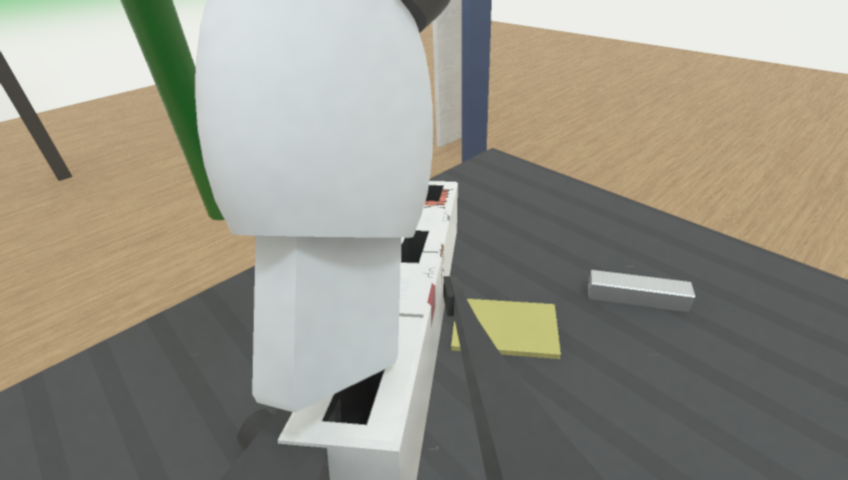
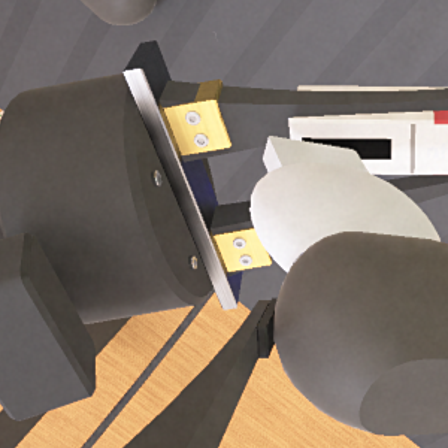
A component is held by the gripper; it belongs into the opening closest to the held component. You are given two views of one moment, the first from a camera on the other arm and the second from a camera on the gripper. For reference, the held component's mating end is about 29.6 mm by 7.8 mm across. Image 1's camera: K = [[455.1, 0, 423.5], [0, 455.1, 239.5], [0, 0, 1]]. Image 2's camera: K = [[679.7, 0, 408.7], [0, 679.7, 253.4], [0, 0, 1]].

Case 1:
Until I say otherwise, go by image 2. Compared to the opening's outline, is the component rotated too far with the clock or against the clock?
with
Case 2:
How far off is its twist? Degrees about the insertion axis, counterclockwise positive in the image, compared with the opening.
-20
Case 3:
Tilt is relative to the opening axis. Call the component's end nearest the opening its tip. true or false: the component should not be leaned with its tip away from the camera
true
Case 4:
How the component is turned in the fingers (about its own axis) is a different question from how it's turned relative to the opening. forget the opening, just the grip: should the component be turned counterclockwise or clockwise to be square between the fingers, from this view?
counterclockwise
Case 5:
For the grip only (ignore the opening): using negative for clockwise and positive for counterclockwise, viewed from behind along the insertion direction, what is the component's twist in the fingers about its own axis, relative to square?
-20°
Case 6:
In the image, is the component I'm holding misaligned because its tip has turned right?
No
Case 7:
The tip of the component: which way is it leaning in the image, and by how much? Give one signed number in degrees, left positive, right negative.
20°
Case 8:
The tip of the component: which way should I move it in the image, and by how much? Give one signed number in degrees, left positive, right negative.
-20°
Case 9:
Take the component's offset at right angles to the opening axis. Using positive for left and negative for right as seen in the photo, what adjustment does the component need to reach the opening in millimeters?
-12 mm
